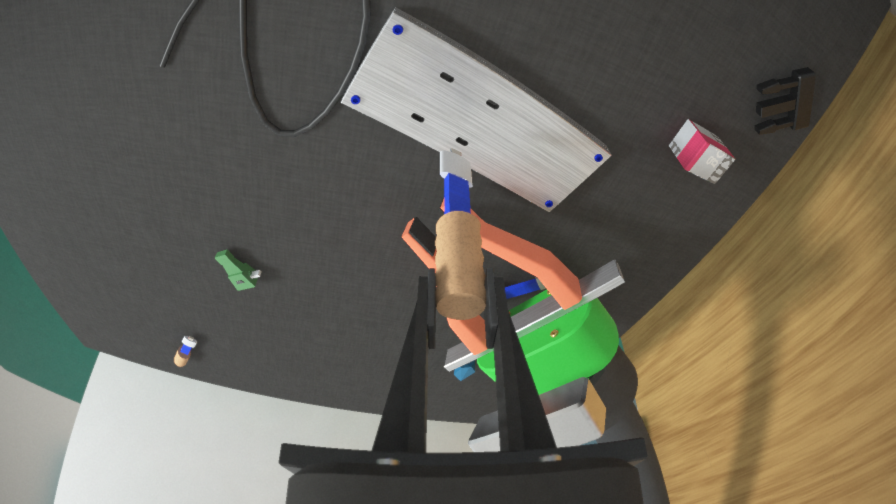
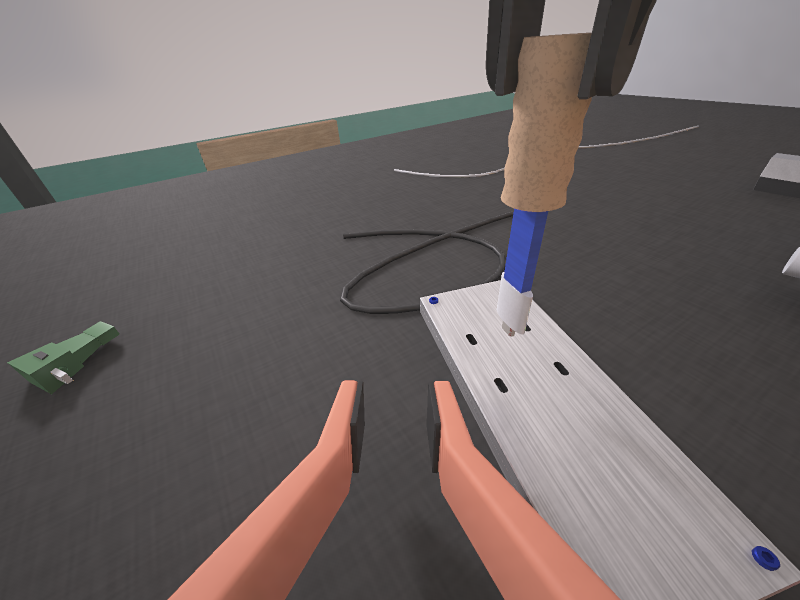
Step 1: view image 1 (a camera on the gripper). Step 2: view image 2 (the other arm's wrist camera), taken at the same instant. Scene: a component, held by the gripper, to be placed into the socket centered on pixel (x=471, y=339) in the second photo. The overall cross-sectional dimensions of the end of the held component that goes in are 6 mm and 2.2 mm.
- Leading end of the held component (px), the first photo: (455, 151)
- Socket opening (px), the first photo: (417, 117)
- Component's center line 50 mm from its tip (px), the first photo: (458, 231)
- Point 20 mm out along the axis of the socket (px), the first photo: (415, 140)
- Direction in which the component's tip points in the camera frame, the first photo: [0.00, -0.75, 0.66]
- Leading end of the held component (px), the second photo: (508, 331)
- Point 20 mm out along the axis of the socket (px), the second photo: (475, 302)
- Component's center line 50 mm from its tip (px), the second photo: (533, 192)
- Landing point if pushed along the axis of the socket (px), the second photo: (501, 368)
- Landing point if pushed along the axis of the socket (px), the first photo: (454, 129)
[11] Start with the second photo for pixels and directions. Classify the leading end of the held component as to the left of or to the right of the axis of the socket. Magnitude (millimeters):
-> Right, 13 mm
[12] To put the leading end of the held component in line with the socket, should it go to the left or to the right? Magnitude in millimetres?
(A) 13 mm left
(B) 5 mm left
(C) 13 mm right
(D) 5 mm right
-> A
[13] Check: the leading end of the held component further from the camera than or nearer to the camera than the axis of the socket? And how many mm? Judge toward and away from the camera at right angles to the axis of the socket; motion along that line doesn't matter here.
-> Nearer, 13 mm
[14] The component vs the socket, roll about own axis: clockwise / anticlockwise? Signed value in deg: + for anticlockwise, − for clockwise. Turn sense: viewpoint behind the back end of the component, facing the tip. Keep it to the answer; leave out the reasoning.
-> 4
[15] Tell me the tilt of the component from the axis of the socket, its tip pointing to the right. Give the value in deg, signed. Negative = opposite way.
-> 0
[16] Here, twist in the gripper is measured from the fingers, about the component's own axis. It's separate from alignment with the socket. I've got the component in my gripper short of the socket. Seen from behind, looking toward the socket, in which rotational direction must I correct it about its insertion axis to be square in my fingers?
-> Counter-clockwise
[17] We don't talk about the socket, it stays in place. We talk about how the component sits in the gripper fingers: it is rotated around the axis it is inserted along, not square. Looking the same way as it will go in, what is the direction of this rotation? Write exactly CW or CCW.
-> CW
